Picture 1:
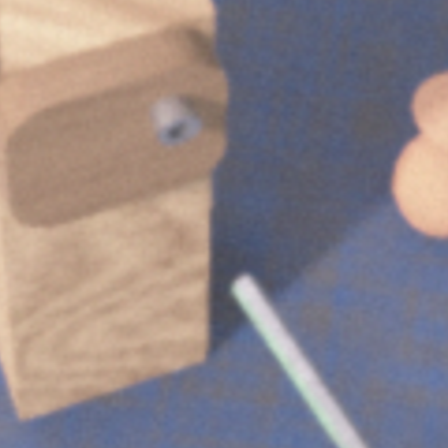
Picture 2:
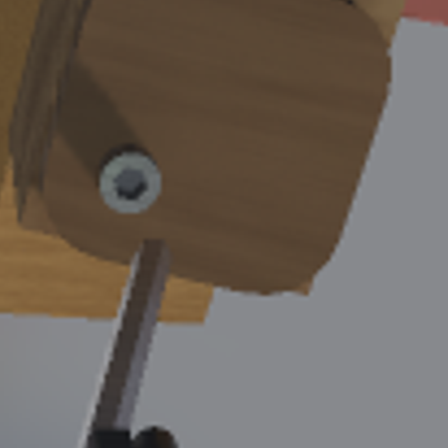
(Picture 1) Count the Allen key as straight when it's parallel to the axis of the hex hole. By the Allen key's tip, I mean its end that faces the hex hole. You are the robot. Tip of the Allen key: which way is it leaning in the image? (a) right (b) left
b
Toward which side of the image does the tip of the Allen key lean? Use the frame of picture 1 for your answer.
Left
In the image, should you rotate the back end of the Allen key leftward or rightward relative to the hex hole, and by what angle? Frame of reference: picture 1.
Leftward, 10°
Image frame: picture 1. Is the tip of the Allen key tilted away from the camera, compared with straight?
Yes
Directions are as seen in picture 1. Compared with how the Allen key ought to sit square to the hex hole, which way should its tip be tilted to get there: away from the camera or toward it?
Toward it
